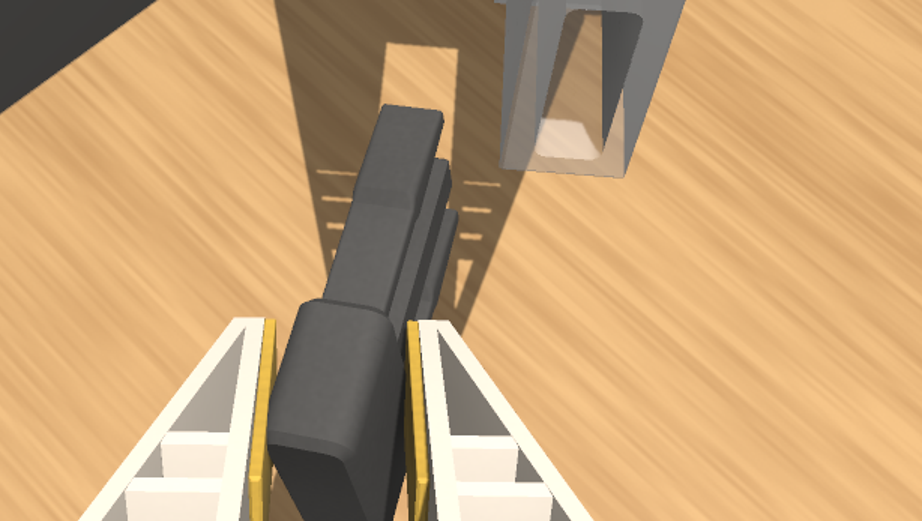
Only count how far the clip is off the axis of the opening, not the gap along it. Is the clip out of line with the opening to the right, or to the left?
left
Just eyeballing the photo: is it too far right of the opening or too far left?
It's too far left.
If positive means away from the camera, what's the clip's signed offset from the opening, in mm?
+10 mm
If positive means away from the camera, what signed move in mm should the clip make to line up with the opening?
-10 mm
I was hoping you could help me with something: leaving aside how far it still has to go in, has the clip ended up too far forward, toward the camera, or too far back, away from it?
back
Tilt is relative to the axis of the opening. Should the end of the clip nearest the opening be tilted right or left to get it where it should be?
left
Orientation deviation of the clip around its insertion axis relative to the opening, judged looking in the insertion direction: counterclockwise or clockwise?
counterclockwise
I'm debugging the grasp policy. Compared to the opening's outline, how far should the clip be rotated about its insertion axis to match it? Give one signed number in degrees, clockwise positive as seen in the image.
10°
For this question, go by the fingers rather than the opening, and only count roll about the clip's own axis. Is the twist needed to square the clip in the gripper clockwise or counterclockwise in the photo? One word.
clockwise
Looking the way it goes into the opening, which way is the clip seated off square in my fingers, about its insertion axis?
Counterclockwise
